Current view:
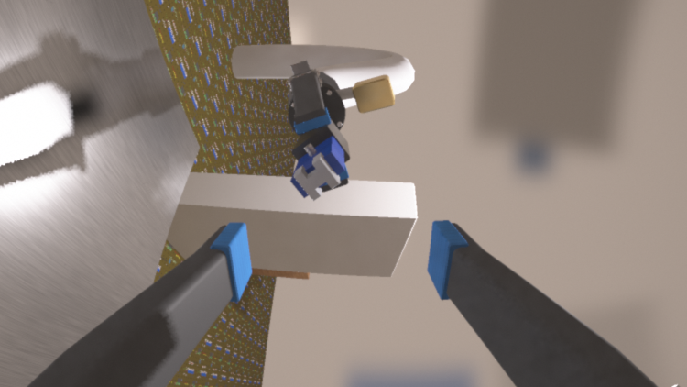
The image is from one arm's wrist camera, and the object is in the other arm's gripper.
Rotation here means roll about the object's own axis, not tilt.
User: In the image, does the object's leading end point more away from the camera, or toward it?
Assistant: Toward
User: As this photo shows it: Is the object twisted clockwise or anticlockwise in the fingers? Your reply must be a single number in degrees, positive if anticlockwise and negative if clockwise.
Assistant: 18
